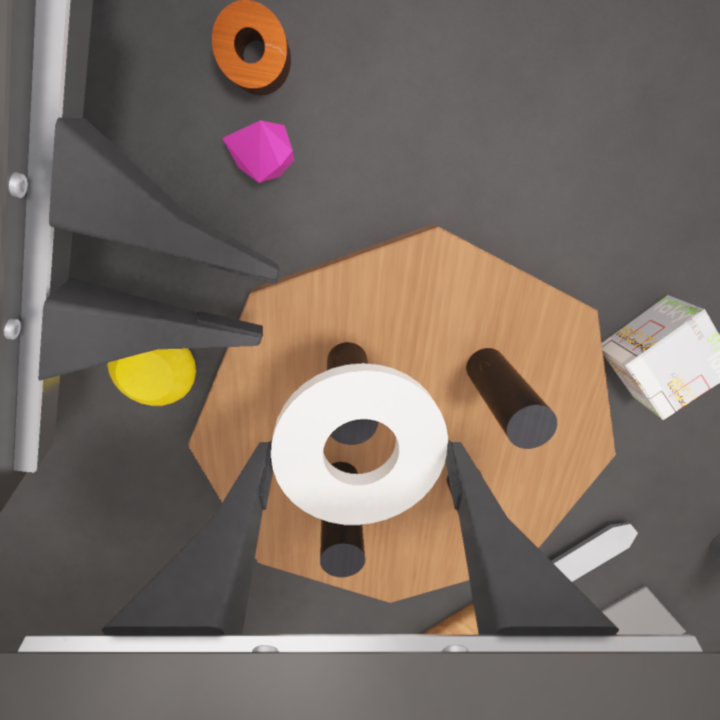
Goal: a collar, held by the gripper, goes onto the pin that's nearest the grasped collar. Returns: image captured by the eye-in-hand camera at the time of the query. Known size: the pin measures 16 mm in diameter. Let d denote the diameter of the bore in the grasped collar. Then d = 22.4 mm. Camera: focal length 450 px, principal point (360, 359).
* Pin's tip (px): (352, 422)
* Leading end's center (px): (359, 442)
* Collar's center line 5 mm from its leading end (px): (361, 451)
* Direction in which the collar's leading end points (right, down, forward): [-0.11, -0.35, 0.93]
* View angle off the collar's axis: 32 degrees
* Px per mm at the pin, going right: 3.3
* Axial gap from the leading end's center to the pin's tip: 3.2 mm
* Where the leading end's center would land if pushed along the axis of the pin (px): (358, 436)
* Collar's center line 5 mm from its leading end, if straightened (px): (360, 452)

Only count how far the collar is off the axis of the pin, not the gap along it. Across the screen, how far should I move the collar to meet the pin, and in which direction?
1.6 mm to the left

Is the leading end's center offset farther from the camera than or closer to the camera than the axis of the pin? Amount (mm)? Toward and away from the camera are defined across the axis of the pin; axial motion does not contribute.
Farther, 5.1 mm

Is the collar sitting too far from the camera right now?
Yes

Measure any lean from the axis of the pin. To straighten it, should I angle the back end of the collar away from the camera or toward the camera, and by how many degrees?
Away from the camera, 2 degrees

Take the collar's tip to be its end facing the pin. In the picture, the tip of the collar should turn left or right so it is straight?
right

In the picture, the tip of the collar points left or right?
left
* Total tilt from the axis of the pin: 4 degrees
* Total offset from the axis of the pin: 5.4 mm
